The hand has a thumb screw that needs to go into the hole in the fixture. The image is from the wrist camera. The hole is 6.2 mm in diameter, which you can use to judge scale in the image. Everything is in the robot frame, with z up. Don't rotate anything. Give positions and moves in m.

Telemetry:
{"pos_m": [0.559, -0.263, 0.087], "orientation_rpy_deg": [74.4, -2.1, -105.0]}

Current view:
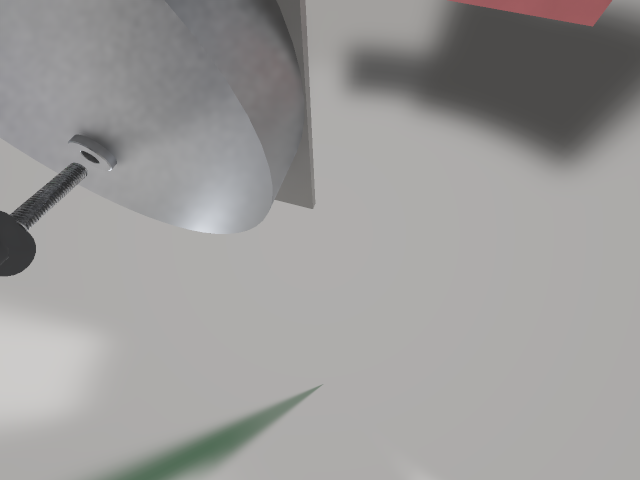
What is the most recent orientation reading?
[74.4, -2.1, -105.0]
